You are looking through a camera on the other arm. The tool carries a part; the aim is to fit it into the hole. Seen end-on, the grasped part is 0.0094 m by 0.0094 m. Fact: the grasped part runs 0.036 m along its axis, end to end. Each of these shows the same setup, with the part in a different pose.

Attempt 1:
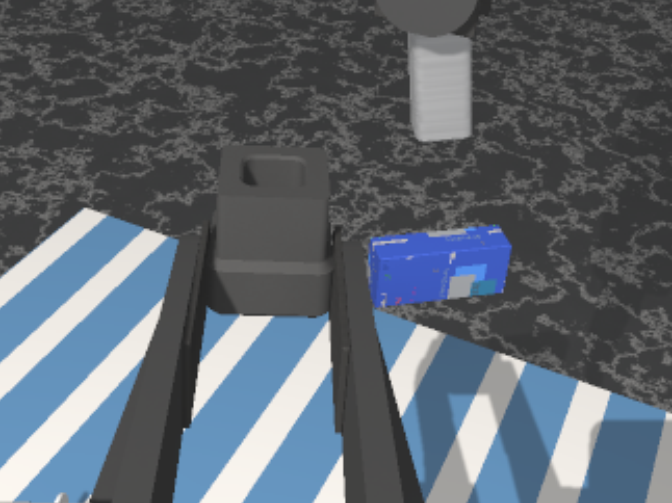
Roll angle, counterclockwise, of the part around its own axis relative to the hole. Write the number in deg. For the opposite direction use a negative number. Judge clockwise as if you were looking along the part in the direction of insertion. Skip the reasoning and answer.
0
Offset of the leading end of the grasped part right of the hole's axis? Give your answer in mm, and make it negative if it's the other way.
27.9
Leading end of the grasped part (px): [441, 129]

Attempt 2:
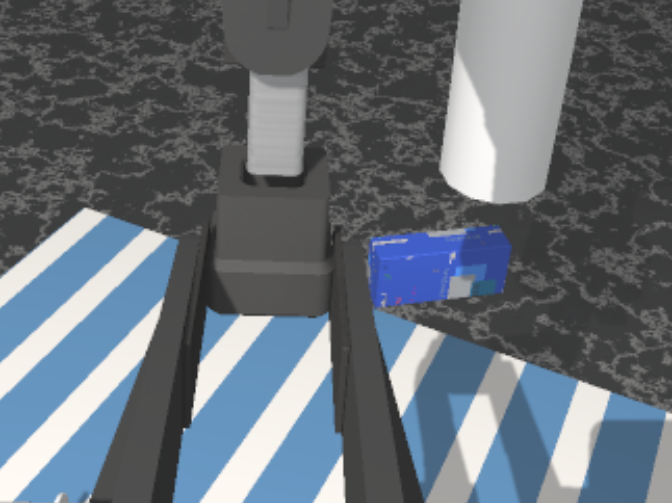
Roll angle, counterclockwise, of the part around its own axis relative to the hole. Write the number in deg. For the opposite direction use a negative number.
0
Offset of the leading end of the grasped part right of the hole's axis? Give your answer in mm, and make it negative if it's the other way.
0.0
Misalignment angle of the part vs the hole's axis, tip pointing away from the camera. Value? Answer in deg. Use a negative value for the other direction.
0
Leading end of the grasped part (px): [274, 164]

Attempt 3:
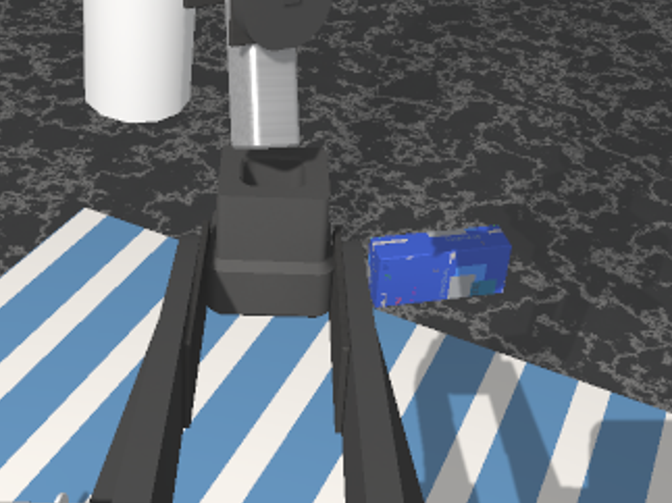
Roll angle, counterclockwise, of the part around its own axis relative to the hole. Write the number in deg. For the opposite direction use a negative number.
30
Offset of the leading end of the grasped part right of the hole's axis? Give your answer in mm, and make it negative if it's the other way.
-1.7
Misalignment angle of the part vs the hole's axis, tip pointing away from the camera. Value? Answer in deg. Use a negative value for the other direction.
-25
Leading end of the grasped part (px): [265, 147]

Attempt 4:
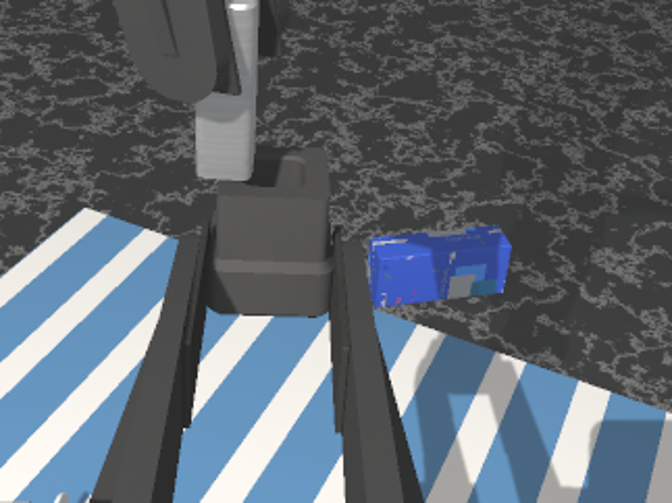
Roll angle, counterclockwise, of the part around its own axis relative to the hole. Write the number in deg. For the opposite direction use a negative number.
-2
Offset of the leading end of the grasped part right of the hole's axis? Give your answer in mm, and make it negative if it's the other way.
-8.4
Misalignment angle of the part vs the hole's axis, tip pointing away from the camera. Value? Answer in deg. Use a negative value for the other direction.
17
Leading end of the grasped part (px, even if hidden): [226, 162]

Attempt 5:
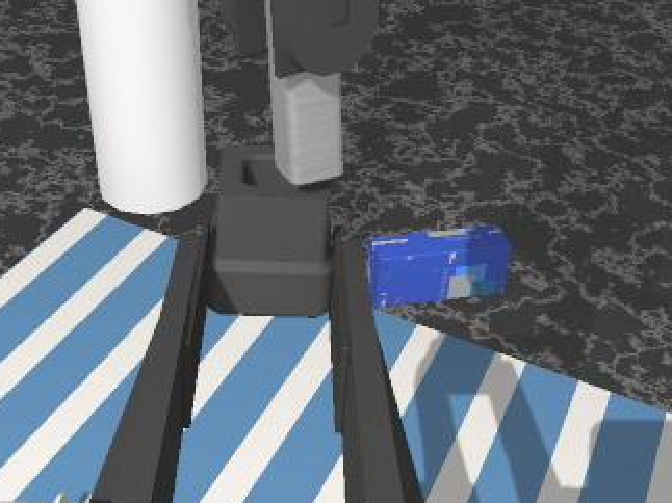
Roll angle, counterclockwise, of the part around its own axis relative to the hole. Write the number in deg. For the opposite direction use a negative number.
21
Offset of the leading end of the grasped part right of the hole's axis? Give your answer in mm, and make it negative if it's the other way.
5.9
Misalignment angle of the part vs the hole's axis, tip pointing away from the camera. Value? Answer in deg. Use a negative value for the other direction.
-1
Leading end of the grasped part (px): [309, 171]

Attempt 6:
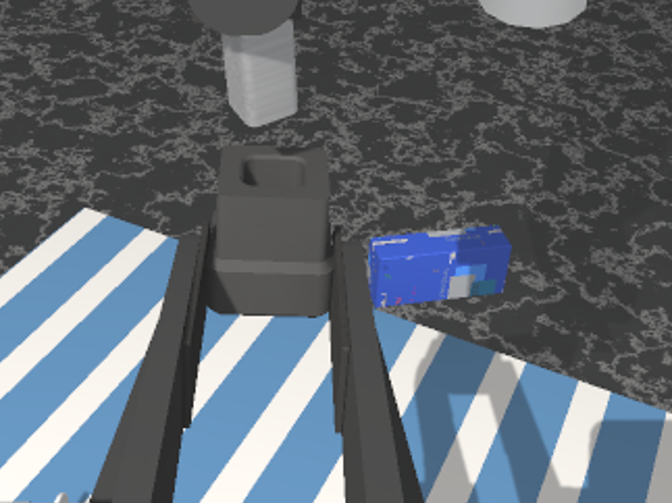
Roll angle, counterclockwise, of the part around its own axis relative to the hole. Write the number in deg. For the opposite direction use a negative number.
27
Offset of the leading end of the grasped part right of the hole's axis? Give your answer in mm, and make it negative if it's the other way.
-2.3
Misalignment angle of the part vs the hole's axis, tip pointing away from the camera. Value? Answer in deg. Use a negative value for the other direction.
11
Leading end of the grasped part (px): [263, 108]

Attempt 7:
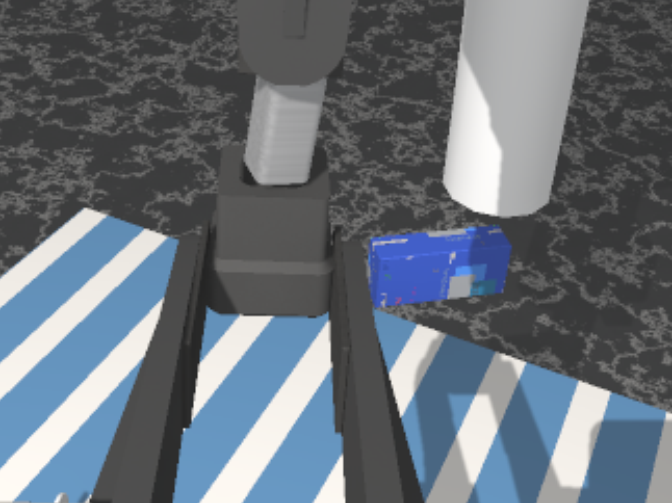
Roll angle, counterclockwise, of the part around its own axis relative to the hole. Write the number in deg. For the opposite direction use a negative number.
19
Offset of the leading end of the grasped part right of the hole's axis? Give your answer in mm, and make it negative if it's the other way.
0.2
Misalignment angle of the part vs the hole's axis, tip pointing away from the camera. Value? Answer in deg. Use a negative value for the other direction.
1
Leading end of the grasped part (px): [275, 172]

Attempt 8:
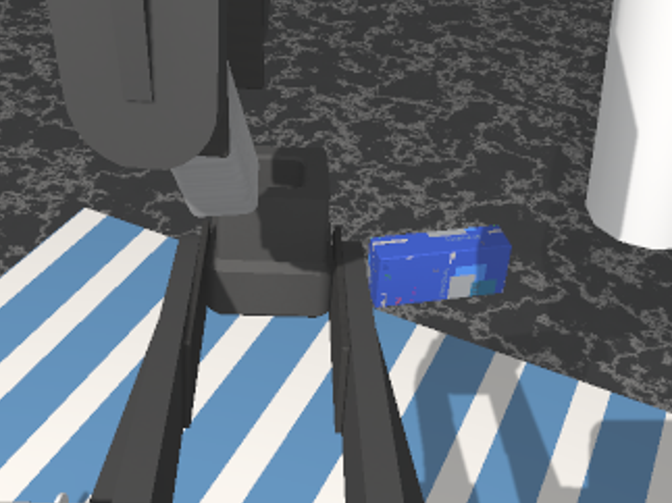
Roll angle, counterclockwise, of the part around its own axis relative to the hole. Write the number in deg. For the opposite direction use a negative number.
-1
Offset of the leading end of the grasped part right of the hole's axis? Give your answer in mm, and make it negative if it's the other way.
-7.5
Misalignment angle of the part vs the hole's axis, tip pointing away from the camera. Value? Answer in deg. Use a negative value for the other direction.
32
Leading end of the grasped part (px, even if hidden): [224, 186]
